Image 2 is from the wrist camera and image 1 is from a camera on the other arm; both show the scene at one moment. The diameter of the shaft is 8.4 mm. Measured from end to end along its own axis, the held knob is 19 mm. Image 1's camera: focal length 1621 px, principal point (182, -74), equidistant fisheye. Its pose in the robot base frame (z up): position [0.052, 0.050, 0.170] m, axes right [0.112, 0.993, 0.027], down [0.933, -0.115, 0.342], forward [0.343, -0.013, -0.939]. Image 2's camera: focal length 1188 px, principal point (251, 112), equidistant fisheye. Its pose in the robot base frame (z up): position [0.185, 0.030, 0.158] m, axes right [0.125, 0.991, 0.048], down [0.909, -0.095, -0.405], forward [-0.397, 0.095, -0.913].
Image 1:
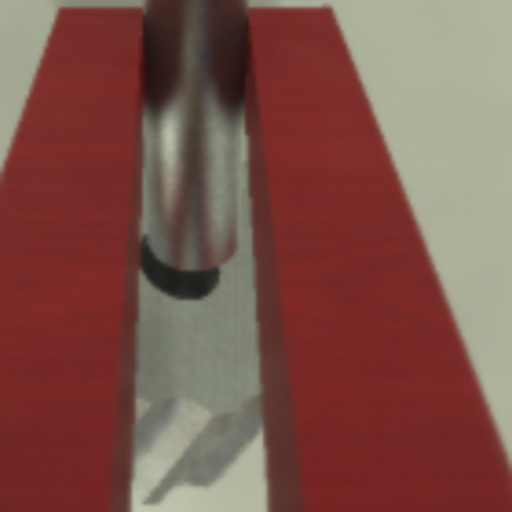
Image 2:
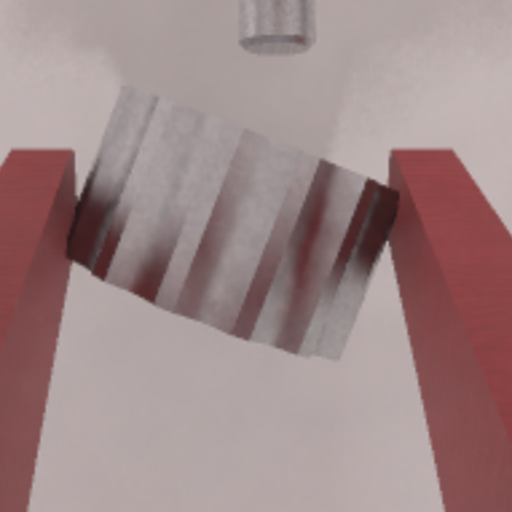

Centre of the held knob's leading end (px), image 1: (179, 262)
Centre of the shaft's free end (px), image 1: (194, 242)
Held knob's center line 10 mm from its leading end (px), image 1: (143, 316)
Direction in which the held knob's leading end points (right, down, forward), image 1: [0.37, -0.69, -0.62]
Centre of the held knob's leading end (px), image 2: (263, 140)
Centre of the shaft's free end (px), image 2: (277, 49)
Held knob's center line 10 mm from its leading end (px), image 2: (230, 224)
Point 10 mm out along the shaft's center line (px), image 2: (278, 141)
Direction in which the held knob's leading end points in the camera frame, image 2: [0.36, -0.93, 0.04]
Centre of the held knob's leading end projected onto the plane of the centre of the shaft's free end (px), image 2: (262, 59)
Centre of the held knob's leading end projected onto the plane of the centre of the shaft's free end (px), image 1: (179, 197)
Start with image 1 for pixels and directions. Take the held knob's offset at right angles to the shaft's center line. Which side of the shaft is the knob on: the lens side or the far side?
the far side
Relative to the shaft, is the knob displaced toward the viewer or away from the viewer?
Away from the viewer
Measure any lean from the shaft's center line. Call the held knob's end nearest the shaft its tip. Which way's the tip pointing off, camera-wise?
Toward the camera.
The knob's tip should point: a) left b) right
a
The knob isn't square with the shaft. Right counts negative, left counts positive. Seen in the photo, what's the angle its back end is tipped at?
22°
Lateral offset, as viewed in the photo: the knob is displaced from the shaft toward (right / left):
Left
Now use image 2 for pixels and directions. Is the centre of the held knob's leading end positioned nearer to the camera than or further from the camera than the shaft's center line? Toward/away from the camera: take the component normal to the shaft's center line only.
Further
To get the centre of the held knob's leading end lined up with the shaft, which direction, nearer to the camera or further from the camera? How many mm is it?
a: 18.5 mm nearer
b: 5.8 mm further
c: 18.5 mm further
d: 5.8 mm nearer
d
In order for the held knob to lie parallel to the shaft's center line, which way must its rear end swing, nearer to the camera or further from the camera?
Nearer
